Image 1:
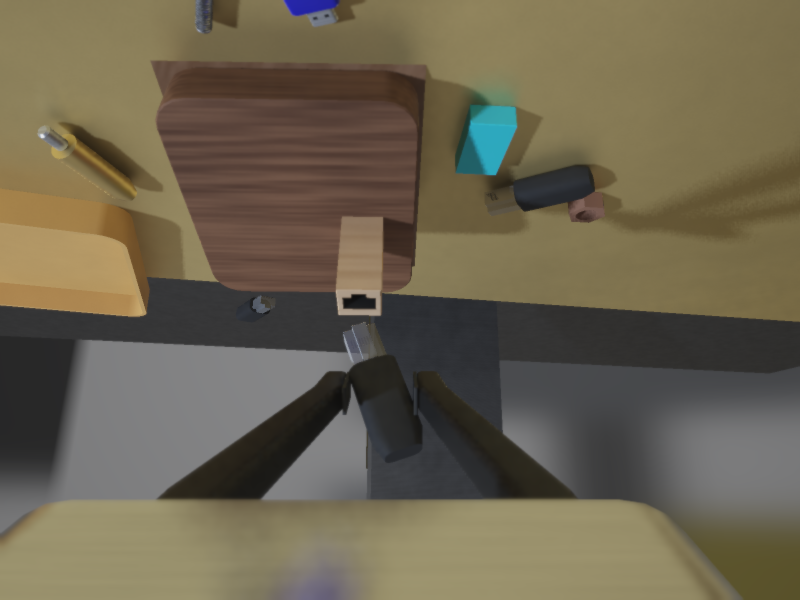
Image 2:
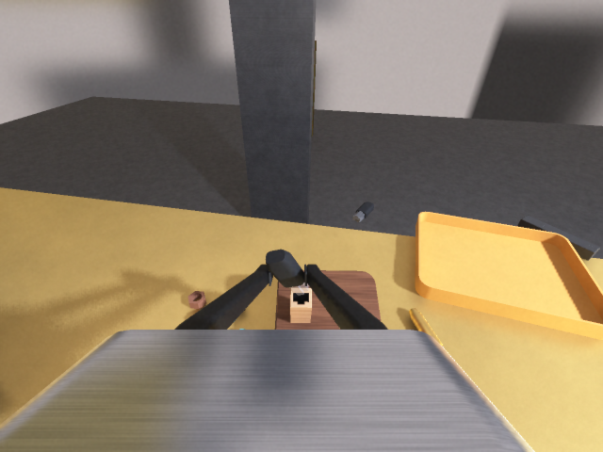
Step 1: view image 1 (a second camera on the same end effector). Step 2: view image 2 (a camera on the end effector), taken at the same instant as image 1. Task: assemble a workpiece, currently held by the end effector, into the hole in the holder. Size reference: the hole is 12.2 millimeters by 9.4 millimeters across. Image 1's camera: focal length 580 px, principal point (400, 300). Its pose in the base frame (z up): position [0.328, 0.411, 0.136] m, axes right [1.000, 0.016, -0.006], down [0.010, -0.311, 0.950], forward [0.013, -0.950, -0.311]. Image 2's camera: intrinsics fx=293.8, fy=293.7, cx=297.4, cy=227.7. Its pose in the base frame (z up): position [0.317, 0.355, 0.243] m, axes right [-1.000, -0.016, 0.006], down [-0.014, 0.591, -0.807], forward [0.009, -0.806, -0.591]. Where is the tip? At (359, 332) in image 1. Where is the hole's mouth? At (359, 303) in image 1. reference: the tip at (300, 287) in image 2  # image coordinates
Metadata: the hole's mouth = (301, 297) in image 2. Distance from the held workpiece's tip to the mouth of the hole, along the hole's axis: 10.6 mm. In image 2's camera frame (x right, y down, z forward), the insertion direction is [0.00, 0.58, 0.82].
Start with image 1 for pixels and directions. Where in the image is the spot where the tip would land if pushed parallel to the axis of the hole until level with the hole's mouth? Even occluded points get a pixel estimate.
(360, 308)

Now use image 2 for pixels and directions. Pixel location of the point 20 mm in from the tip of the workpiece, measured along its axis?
(291, 276)

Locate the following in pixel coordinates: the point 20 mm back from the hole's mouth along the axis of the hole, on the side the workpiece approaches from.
(301, 286)

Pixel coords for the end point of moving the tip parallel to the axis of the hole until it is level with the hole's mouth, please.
(300, 293)

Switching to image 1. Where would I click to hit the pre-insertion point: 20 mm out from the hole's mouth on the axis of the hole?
(356, 350)

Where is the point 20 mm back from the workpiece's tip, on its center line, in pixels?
(376, 378)

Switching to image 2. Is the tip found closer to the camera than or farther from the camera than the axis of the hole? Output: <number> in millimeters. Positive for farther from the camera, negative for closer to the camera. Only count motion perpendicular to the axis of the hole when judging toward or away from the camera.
2.9

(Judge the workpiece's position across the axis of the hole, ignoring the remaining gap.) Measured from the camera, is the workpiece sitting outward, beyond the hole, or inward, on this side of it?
Outward

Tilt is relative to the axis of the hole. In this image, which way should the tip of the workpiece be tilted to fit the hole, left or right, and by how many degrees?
Left, 19 degrees

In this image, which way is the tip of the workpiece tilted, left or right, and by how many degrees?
Right, 19 degrees
